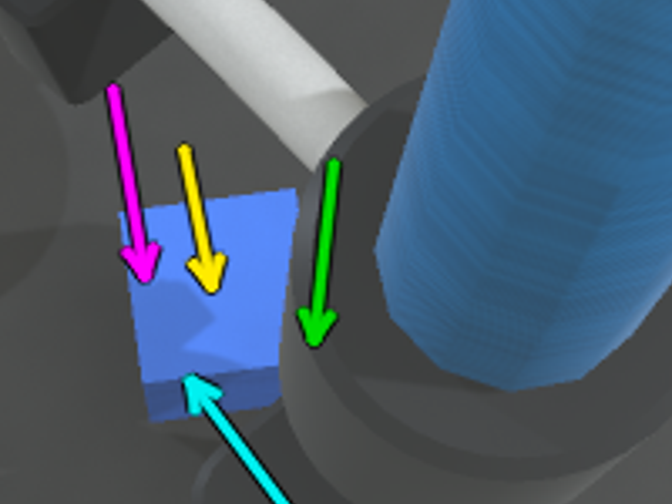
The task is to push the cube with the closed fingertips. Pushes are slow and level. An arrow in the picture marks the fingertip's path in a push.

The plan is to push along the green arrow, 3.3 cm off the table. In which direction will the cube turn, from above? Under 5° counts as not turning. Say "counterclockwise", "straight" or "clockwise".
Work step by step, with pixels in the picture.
The push goes from [333, 163] to [314, 340].
In the picture, it goes mostly down.
The center of mass is at [219, 310]. Projected to the push's height, it's at [219, 300].
The push's line passes right of the center of mass.
Pushing down, right of the center of mass, turns it clockwise.
Answer: clockwise
